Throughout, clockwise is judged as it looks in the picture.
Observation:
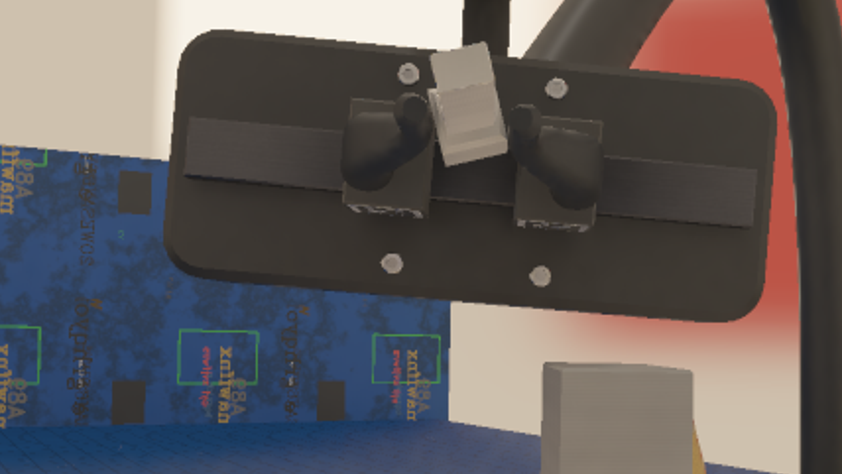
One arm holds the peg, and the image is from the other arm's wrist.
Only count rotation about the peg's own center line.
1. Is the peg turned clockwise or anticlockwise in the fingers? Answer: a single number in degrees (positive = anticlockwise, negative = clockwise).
18

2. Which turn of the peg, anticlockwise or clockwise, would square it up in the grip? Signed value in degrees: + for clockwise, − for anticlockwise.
18
